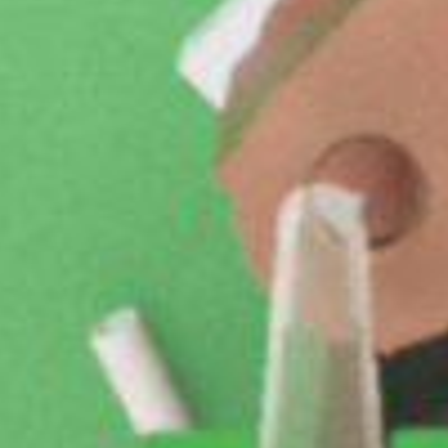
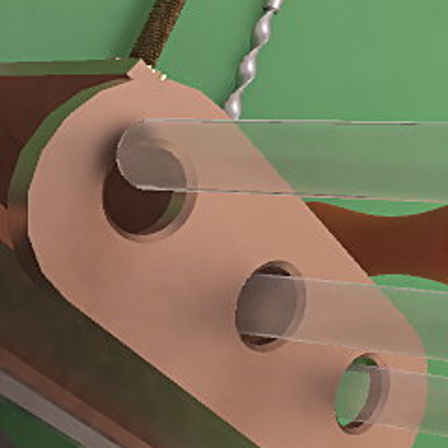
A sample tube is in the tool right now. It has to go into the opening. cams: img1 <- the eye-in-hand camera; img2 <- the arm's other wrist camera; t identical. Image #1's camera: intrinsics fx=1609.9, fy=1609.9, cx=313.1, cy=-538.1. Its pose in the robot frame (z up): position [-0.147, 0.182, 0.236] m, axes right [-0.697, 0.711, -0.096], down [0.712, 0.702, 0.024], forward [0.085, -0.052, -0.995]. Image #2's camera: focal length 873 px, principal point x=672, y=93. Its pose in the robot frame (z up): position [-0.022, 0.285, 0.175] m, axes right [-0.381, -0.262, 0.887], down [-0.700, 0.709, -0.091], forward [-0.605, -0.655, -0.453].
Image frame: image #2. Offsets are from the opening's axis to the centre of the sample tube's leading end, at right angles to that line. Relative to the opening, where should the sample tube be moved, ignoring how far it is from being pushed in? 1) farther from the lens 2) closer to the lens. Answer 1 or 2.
1
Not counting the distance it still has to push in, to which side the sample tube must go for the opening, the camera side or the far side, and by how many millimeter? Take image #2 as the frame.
To the far side, 2.8 mm.
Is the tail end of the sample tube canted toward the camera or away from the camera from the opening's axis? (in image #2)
away
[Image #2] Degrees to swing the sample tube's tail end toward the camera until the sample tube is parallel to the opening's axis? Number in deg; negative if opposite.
4.4
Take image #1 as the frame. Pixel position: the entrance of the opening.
x=367, y=198
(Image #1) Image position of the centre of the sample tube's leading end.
x=321, y=224
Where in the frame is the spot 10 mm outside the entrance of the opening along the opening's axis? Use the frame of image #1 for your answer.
x=369, y=235
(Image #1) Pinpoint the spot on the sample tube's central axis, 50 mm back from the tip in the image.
x=321, y=428
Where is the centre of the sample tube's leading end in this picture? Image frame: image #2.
x=145, y=153
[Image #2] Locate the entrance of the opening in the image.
x=152, y=190
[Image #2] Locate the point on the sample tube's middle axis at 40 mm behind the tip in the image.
x=403, y=161
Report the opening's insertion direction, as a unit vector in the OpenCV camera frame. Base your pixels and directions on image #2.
[-0.93, 0.00, 0.37]
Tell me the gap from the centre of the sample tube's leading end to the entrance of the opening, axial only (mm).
1.5 mm
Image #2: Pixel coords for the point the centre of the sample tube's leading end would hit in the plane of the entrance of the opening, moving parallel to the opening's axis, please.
x=137, y=153
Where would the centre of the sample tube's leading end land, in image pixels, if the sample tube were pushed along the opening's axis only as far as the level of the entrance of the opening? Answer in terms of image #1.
x=321, y=218
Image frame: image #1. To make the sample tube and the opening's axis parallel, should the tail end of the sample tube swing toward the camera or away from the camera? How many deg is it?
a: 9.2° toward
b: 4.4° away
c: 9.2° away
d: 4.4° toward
b
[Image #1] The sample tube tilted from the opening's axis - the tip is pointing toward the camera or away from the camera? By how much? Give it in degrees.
away, 4.4°
